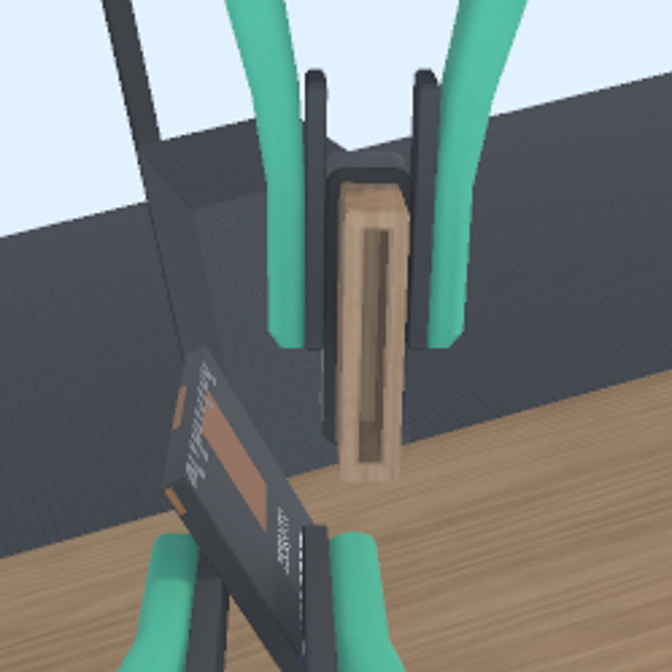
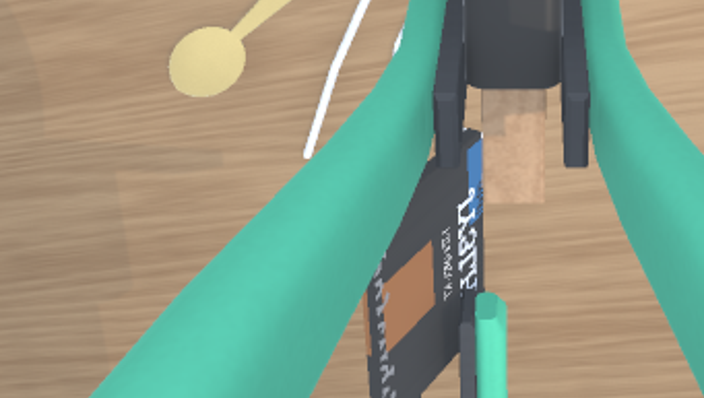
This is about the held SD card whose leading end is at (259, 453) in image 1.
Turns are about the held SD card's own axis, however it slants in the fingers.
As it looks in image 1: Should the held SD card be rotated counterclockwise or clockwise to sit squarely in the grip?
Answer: Clockwise
